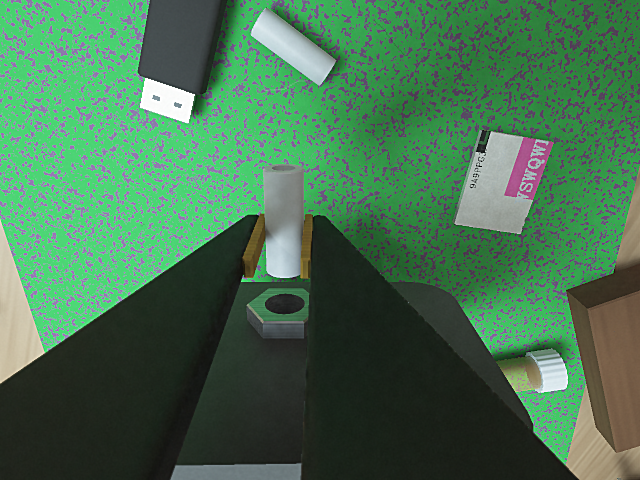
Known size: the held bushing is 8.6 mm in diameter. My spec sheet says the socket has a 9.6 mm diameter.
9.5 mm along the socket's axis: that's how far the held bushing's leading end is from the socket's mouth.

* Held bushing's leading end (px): (285, 269)
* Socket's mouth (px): (284, 303)
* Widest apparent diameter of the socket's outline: 40 px
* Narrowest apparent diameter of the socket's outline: 20 px
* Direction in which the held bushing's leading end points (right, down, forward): [-0.01, 0.93, 0.38]
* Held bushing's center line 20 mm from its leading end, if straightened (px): (284, 184)
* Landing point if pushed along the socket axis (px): (285, 305)
